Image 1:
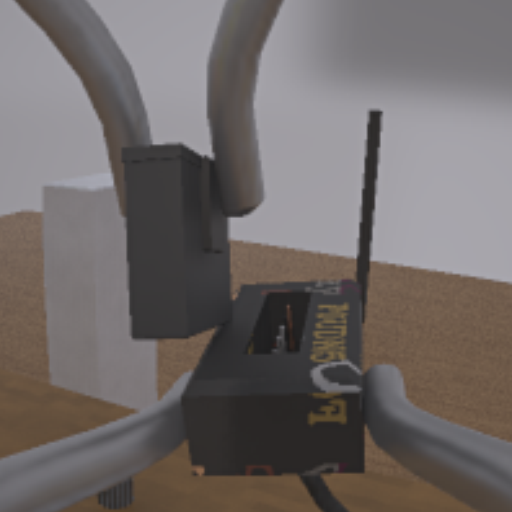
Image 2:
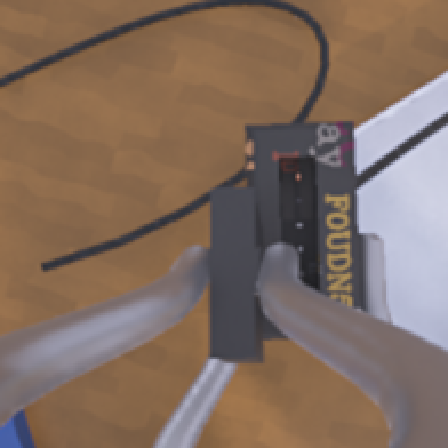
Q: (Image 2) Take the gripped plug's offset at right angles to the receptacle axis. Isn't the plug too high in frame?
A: No
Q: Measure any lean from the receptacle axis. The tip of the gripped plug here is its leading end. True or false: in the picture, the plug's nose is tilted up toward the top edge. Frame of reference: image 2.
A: False
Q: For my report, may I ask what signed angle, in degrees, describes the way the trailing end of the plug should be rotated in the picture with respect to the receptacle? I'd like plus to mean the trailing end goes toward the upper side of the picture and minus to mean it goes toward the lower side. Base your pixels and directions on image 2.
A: -16°
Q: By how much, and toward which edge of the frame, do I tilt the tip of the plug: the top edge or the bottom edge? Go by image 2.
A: 16° toward the top edge
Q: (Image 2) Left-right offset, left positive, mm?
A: 13 mm
